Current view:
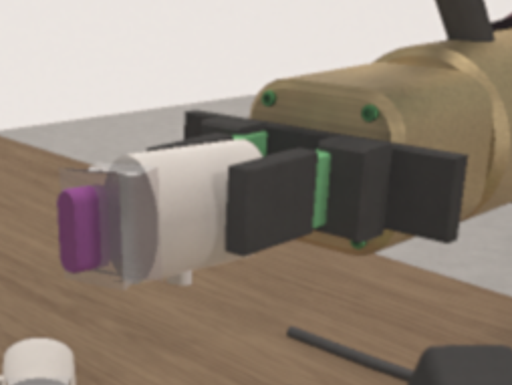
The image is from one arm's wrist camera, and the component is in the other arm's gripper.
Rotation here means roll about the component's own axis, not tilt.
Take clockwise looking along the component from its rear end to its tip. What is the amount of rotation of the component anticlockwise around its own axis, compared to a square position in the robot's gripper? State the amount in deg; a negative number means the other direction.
-7.3
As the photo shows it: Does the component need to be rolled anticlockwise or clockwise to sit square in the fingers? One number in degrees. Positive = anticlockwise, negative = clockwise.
-7.3
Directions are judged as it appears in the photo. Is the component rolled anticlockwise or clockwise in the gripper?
Anticlockwise
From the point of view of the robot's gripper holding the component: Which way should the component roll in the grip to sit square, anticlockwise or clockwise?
Anticlockwise
